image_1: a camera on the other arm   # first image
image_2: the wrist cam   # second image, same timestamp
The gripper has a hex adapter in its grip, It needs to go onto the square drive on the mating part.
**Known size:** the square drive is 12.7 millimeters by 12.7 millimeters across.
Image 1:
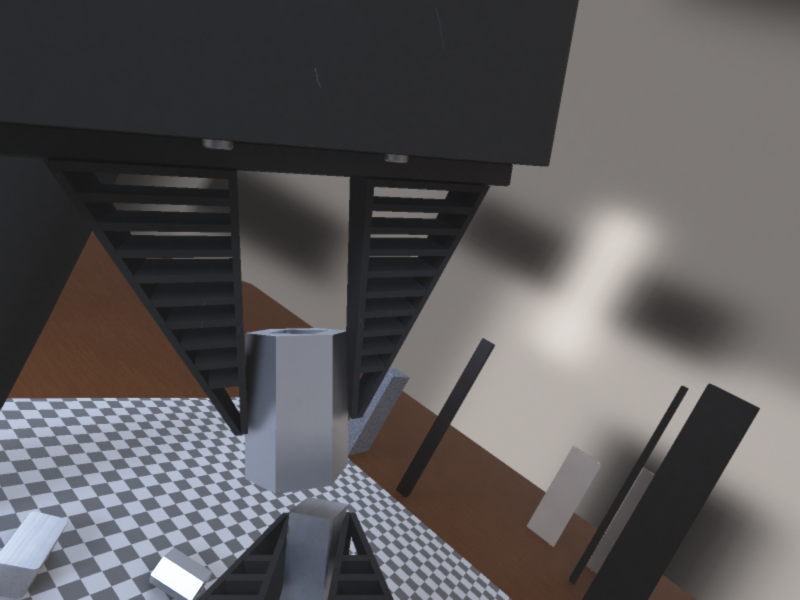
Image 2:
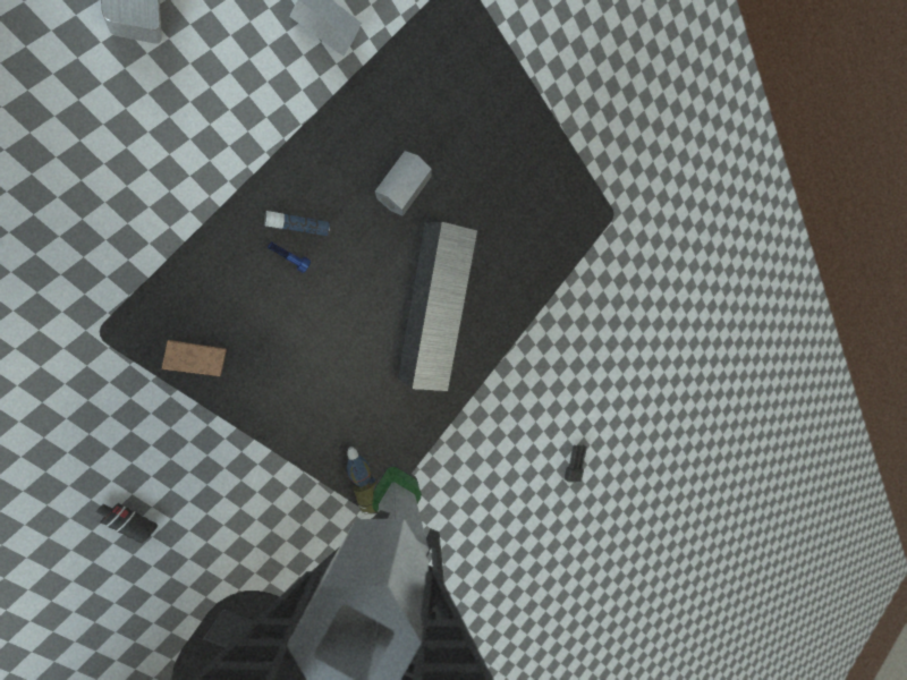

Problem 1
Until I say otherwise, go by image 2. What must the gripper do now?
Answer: Tilt the hex adapter's tail end 7.2° right and 4.6° to the near side, pivoting on its leading end. Turn it 2.5° clockwise, as seen from its tail end. Move the hex adapter 7 mm right and 2 mm to the far side. Then slide it straight on.
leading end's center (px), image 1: (298, 472)
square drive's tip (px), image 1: (319, 507)
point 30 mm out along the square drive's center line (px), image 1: (331, 399)
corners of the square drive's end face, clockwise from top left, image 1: (288, 511), (307, 496), (348, 503), (332, 519)
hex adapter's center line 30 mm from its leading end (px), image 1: (298, 366)
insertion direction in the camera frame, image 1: [-0.09, 0.99, -0.12]
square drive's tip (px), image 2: (402, 556)
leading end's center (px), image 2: (380, 560)
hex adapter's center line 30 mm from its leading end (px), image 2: (362, 618)
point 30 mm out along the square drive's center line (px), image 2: (405, 597)
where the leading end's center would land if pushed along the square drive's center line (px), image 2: (380, 550)
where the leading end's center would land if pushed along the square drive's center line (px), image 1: (294, 505)
